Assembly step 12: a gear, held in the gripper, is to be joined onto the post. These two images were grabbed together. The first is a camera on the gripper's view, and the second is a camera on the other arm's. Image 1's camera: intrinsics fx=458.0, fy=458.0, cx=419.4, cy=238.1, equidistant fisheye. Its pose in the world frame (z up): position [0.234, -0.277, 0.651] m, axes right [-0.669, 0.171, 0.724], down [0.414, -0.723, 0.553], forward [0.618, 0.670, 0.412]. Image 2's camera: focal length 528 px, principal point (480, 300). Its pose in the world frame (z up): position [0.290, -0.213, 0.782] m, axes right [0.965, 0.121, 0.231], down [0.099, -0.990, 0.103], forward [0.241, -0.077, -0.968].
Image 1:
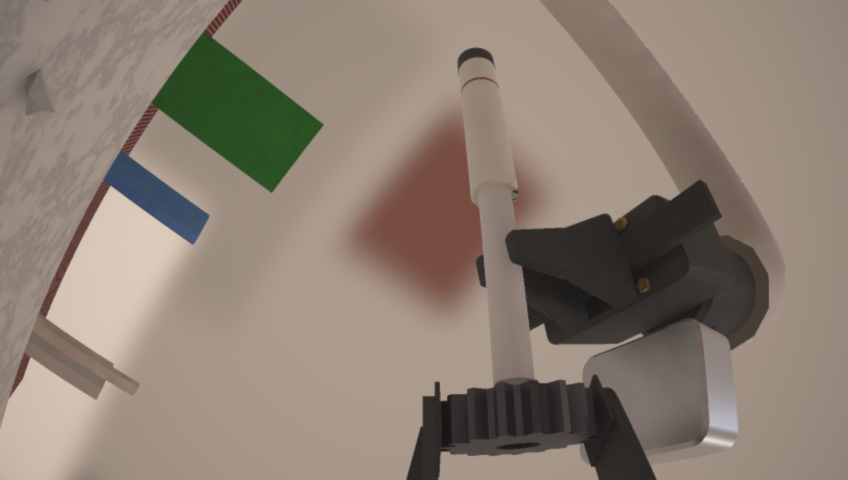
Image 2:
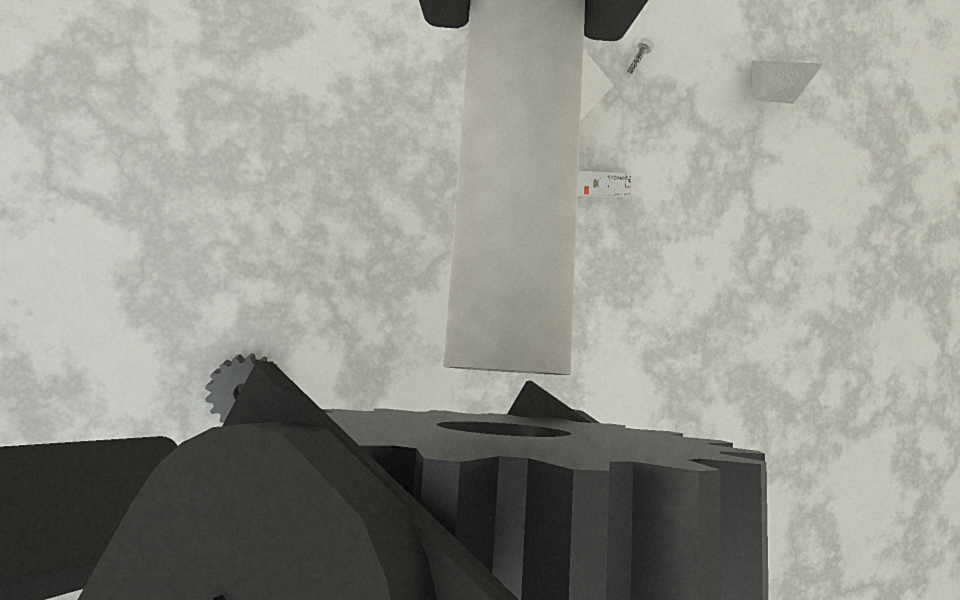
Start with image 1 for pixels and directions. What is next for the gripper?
It's lined up and straight, so guide it straight on.
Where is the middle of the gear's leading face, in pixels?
(515, 401)
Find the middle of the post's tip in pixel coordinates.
(514, 383)
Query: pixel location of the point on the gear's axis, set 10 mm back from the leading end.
(518, 438)
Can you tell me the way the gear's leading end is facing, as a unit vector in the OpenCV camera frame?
[0.00, -0.83, 0.56]
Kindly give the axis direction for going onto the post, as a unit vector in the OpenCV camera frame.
[0.00, -0.83, 0.56]
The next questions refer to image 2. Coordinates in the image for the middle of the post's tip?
(506, 371)
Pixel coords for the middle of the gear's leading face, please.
(503, 428)
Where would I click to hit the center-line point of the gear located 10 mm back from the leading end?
(496, 550)
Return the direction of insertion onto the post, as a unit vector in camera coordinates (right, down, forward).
[0.06, -0.99, 0.15]
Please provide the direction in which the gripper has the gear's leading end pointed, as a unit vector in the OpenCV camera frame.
[0.06, -0.99, 0.15]
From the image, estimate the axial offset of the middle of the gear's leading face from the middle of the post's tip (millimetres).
4.9 mm
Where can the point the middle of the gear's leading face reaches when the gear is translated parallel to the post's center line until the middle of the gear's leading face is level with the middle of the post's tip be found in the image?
(506, 371)
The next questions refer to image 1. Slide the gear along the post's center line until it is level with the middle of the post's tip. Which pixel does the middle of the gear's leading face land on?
(514, 383)
